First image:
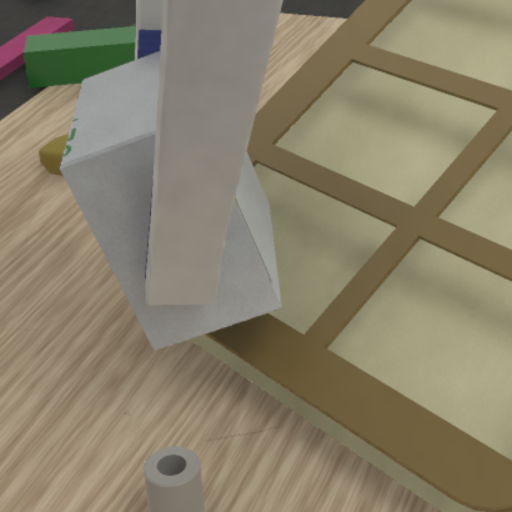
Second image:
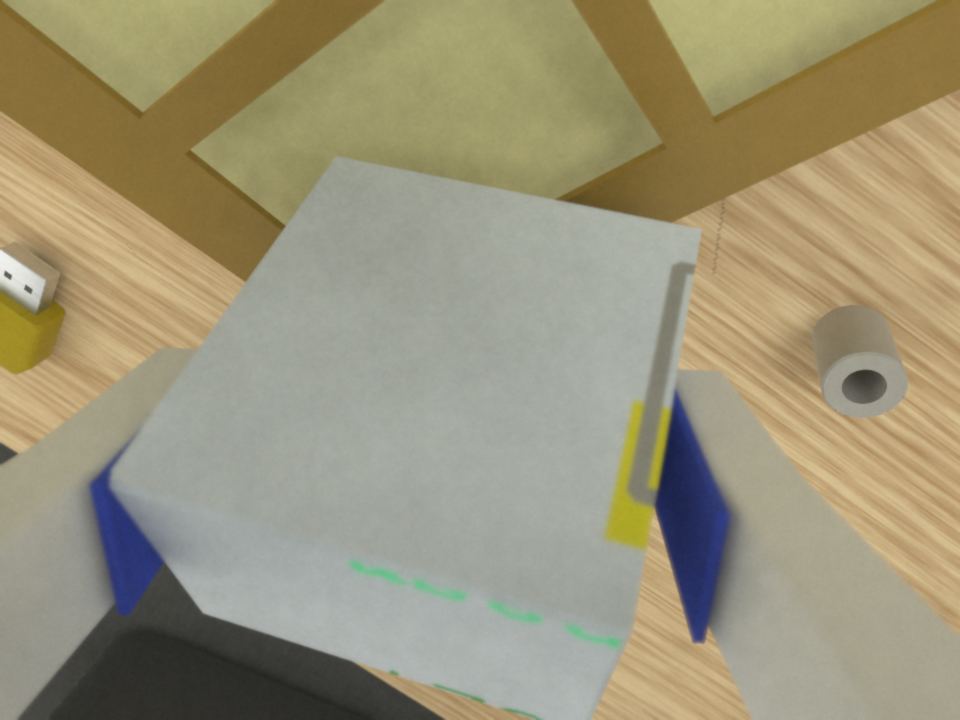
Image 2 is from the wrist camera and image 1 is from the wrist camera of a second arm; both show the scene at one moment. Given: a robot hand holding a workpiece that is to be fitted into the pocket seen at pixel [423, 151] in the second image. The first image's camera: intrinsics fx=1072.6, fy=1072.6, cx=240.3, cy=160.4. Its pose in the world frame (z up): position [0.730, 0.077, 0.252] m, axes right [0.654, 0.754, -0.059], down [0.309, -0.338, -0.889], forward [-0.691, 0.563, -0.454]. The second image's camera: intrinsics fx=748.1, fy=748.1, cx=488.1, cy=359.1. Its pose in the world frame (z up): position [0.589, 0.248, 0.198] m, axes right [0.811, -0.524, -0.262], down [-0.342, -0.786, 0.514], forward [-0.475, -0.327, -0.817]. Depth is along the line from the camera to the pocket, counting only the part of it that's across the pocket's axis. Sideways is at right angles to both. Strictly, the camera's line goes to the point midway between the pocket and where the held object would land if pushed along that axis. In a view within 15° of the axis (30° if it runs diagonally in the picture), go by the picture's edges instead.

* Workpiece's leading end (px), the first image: (216, 274)
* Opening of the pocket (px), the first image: (277, 239)
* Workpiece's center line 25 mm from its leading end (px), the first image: (180, 196)
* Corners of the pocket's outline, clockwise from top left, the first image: (255, 159), (397, 225), (303, 334), (168, 252)
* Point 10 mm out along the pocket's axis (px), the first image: (264, 216)
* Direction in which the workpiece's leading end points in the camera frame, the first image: [0.36, 0.83, 0.43]
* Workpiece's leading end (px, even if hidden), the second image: (507, 277)
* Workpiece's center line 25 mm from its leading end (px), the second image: (455, 407)
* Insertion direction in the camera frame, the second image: [0.01, -0.80, 0.60]
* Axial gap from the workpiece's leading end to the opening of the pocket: 9 mm
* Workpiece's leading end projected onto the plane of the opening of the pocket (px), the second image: (507, 236)
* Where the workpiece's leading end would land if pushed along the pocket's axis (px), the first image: (229, 293)

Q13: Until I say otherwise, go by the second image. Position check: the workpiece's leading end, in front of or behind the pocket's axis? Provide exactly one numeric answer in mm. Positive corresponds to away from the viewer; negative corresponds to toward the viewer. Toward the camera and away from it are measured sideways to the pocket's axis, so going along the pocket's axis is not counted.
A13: 15

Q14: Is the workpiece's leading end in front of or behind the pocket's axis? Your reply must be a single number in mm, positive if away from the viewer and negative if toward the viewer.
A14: 15

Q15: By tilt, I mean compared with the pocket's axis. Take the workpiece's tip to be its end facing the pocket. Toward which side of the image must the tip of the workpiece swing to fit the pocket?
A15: Left

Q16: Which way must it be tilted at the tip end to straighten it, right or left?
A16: left

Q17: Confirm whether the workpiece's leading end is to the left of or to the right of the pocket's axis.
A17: Right

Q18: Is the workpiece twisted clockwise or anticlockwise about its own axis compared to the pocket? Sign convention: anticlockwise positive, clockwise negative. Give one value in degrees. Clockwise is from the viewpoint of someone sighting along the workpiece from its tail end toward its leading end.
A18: -36

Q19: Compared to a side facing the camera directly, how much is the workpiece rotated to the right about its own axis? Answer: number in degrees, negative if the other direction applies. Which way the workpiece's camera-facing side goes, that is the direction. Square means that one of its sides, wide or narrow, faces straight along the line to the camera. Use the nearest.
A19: -13

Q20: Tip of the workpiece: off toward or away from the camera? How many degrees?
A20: Away, 2°

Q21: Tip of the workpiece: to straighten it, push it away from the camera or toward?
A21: Toward
